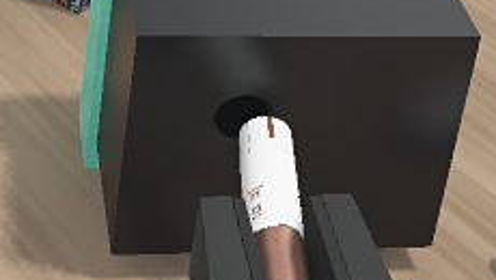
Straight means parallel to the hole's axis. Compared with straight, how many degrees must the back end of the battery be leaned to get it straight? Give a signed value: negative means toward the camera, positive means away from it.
+2°
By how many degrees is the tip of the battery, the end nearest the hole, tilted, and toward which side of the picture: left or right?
8° to the right
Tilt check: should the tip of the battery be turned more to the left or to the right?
left
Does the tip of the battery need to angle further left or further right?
Further left
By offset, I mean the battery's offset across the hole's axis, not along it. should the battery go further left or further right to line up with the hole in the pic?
further left
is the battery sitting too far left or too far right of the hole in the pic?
too far right
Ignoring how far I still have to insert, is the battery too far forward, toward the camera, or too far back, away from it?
It's too far back.
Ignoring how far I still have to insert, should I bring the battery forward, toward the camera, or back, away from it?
I should bring it forward.
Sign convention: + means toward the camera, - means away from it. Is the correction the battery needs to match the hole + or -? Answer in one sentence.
The correction is +.
